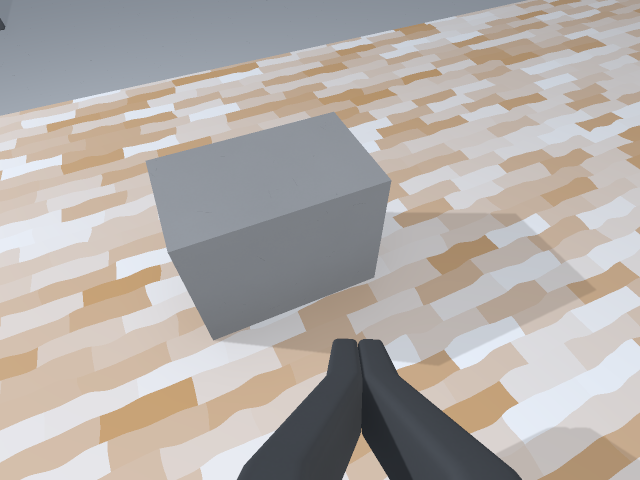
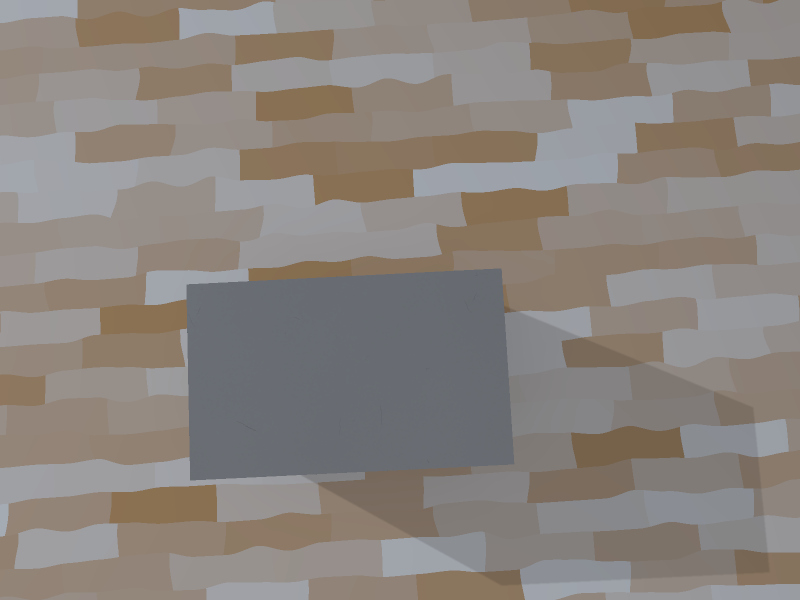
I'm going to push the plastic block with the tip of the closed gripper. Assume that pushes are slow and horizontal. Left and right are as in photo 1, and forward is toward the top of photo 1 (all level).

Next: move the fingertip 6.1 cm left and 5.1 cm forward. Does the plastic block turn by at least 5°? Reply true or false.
true

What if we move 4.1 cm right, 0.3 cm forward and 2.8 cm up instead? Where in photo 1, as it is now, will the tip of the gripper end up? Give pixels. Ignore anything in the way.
(504, 321)

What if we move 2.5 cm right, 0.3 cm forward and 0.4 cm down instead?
(427, 363)
